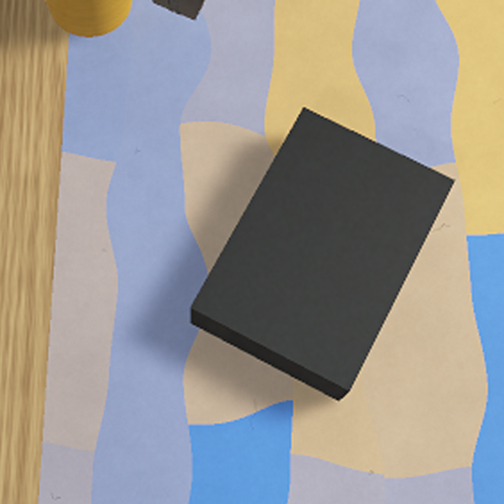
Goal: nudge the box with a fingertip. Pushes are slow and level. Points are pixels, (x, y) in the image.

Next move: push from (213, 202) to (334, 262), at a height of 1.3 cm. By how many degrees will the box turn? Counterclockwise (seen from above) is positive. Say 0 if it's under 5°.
0
